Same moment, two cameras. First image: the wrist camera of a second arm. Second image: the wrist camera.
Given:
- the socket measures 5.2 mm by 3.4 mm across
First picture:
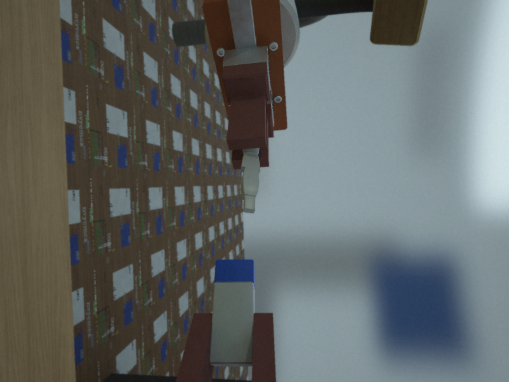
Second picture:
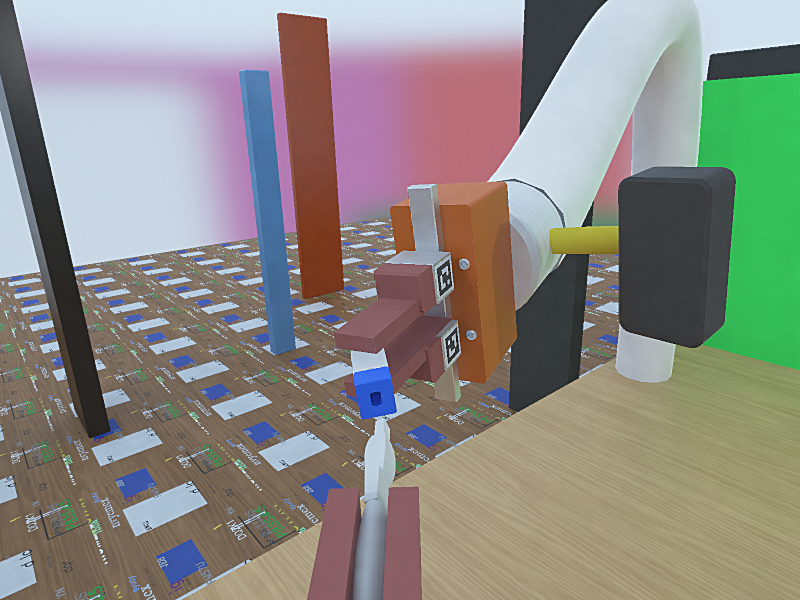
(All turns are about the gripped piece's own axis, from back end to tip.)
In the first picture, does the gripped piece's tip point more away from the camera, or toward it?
toward
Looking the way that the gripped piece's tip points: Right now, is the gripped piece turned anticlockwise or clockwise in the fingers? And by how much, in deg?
19 degrees anticlockwise
